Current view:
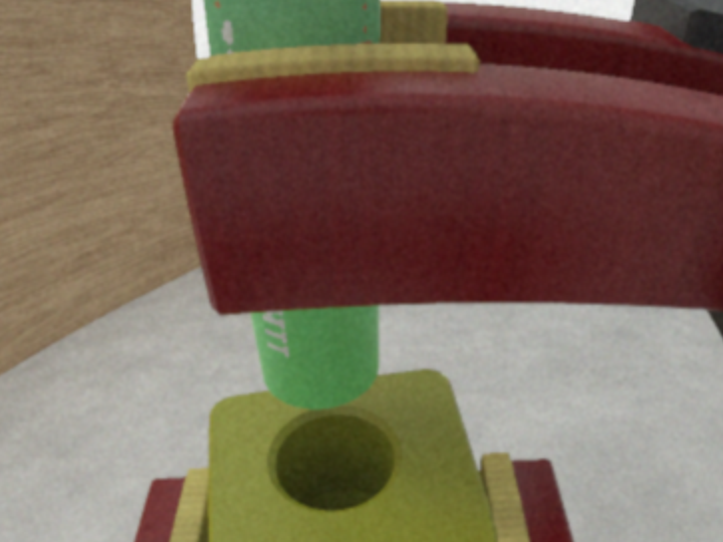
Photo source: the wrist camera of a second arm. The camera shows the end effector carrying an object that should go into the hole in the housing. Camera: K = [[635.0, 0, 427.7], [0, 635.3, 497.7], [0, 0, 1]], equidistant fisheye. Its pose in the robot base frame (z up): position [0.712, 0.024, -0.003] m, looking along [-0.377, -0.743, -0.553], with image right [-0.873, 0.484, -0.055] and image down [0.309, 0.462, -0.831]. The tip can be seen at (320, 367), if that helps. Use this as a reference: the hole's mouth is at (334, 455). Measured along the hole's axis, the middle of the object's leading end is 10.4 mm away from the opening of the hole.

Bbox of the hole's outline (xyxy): [274, 410, 394, 506]
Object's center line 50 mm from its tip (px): (294, 46)
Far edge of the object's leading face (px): (316, 329)
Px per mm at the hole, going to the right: 6.3
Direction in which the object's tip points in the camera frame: [-0.05, 0.56, 0.83]
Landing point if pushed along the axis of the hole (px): (326, 411)
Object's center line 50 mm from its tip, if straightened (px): (288, 46)
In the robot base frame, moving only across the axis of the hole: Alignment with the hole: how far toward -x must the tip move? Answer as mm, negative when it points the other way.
-2.5
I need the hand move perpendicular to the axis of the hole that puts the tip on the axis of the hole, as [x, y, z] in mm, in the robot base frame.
[2.5, 8.4, -3.8]
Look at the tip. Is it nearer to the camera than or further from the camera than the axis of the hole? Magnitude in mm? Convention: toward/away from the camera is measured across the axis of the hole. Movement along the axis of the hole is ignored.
Further, 9.5 mm
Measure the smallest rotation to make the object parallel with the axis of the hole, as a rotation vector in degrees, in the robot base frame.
[0, 1, 0]
